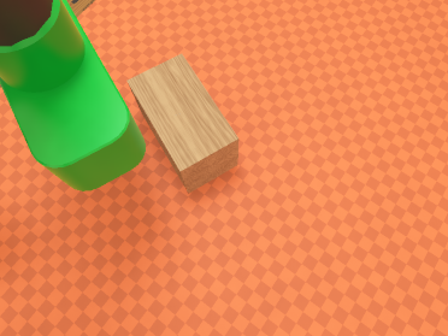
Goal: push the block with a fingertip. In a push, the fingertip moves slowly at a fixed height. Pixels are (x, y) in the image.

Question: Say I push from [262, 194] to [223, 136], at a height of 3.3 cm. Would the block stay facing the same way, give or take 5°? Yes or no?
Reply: No
